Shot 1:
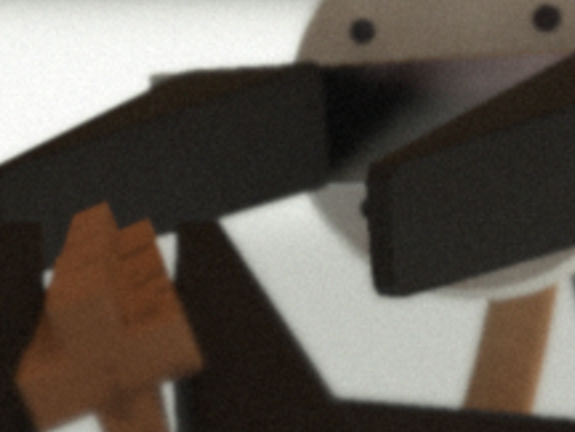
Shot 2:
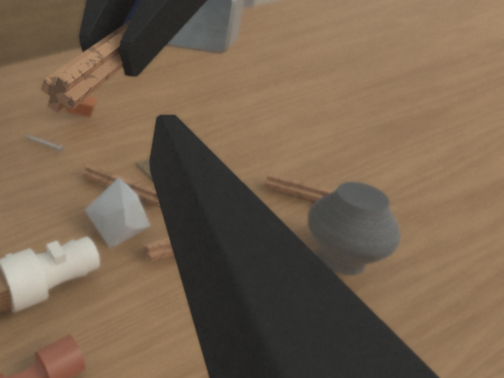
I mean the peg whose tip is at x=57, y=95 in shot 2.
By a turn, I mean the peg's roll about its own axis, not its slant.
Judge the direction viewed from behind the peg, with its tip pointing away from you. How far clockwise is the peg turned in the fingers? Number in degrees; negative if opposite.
-23

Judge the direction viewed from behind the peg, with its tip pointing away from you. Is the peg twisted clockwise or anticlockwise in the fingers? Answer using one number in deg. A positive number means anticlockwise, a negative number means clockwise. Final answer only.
23

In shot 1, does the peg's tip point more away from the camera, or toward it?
Away

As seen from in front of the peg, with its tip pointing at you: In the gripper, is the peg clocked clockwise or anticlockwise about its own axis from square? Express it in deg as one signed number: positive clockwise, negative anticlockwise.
23

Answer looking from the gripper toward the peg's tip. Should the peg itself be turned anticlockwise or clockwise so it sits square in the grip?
Clockwise
